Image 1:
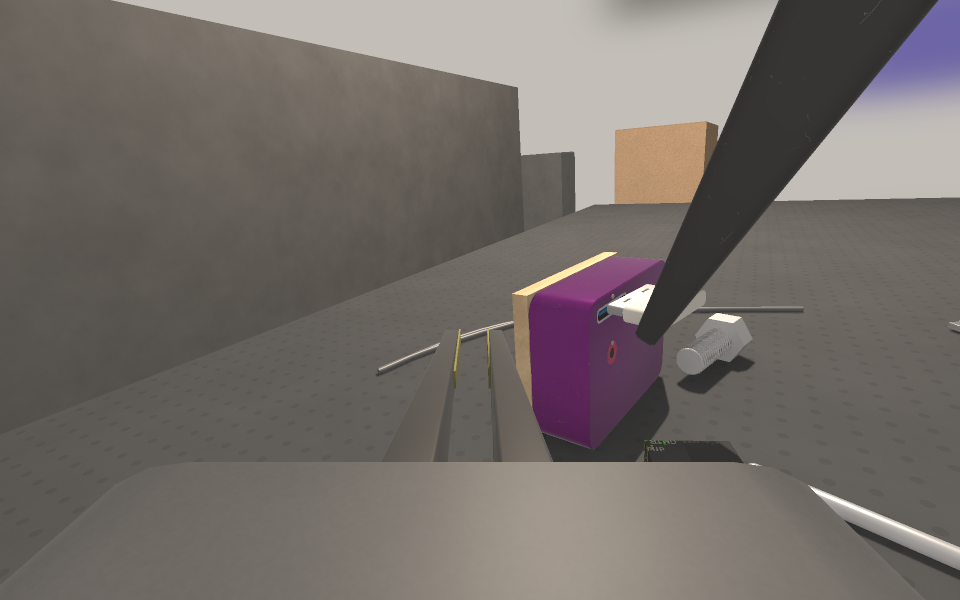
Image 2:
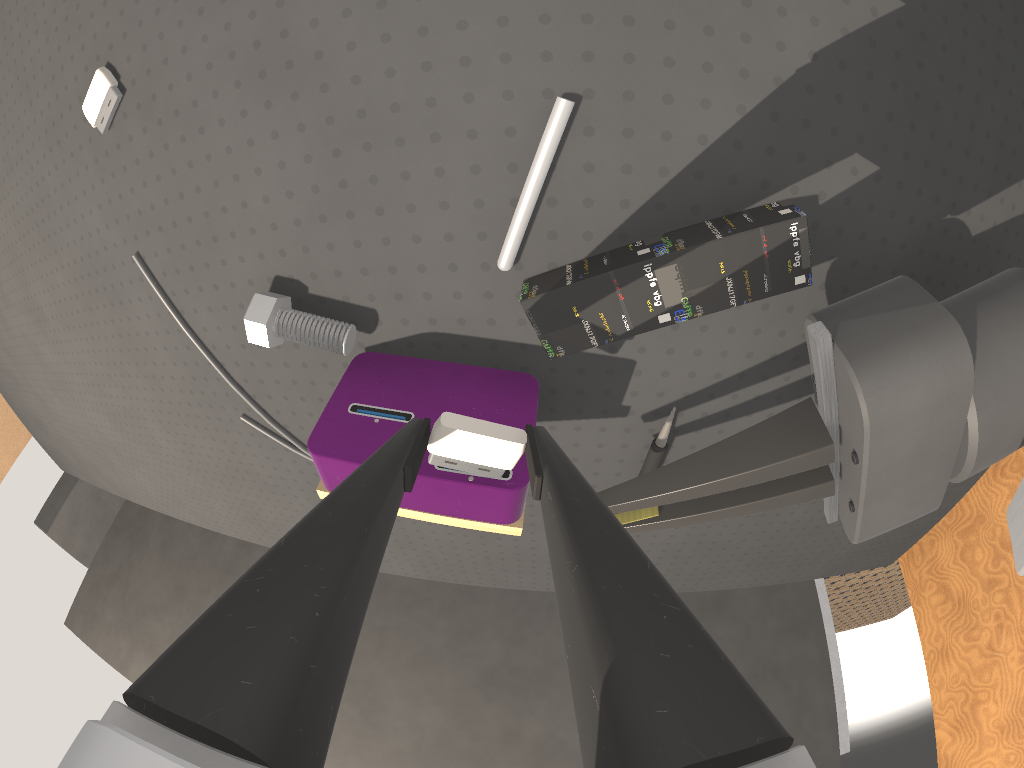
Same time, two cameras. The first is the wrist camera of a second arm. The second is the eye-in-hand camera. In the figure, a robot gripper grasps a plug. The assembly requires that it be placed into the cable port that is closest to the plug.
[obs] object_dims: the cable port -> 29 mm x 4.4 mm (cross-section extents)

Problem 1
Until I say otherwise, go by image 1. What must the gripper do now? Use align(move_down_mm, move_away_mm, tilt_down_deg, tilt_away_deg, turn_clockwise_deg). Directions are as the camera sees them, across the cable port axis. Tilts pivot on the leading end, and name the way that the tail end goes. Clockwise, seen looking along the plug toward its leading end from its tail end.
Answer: align(4.7, -1.0, -3, 15, 6)
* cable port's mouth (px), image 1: [612, 307]
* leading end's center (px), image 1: [628, 298]
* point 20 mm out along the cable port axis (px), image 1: [659, 313]
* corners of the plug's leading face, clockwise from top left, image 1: [606, 305], [648, 283], [648, 291], [607, 314]
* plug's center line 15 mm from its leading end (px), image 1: [659, 304]
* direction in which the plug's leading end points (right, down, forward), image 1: [-0.60, -0.16, 0.79]
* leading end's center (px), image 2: [465, 467]
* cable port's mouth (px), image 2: [473, 468]
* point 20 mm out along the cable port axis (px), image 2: [474, 436]
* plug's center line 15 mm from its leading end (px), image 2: [475, 445]
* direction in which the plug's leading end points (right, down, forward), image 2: [-0.34, 0.65, 0.68]
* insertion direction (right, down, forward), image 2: [-0.09, 0.73, 0.68]
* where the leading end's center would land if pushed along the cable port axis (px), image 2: [465, 476]
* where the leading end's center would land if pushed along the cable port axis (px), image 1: [614, 296]
